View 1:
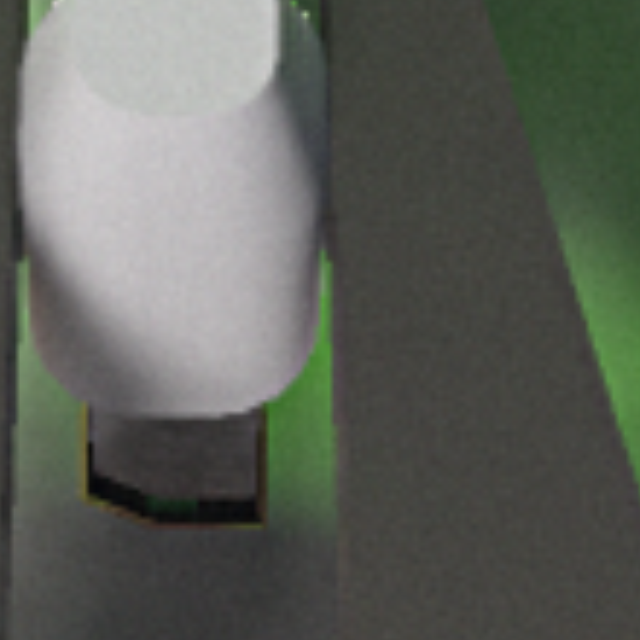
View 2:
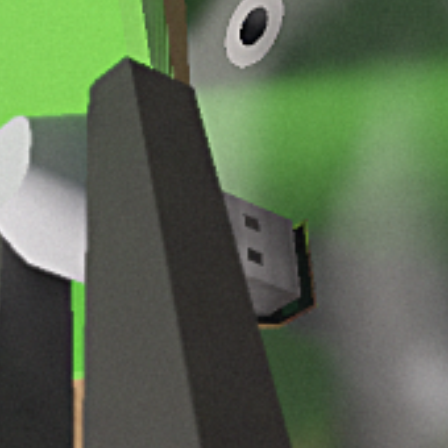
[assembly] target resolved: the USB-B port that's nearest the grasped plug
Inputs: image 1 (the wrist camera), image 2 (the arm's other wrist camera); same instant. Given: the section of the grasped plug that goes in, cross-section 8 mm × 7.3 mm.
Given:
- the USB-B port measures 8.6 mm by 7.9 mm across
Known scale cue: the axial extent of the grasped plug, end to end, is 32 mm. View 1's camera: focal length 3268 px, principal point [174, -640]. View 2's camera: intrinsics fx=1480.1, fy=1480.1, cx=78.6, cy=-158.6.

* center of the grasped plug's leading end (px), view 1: [173, 416]
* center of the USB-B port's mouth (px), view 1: [173, 433]
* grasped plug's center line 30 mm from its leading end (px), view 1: [175, 50]
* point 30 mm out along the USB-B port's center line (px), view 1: [172, 70]
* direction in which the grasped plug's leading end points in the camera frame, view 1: [0.00, 0.71, 0.70]
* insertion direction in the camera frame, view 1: [0.00, 0.71, 0.70]
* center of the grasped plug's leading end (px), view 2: [272, 273]
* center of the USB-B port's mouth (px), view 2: [281, 279]
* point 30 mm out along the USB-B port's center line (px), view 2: [29, 177]
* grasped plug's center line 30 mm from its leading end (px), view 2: [19, 171]
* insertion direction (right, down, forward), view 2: [0.80, 0.43, 0.42]
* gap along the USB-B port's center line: 1.1 mm
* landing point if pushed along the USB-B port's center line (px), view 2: [280, 277]
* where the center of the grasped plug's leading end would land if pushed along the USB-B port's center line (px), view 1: [173, 428]
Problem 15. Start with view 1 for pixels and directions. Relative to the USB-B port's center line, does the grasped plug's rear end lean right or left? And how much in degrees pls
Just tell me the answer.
0 degrees
